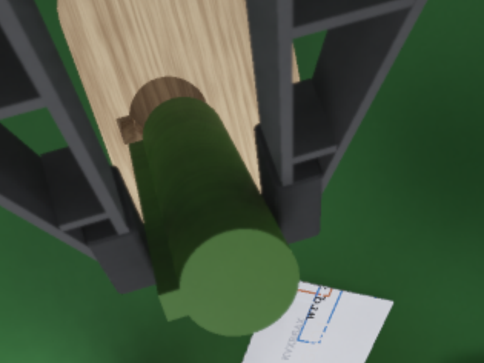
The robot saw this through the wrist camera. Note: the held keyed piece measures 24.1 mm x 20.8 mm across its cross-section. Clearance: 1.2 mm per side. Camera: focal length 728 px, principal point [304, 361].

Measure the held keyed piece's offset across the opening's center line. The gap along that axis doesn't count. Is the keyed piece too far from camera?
No

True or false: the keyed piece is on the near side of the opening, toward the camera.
True

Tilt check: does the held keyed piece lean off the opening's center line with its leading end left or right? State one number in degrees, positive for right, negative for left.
0
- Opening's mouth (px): [170, 117]
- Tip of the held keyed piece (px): [184, 139]
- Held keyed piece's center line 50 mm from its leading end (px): [217, 223]
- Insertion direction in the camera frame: [-0.26, -0.57, 0.78]
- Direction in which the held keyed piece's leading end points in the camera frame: [-0.26, -0.57, 0.78]
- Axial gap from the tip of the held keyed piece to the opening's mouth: 33.0 mm
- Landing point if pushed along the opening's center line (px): [169, 100]
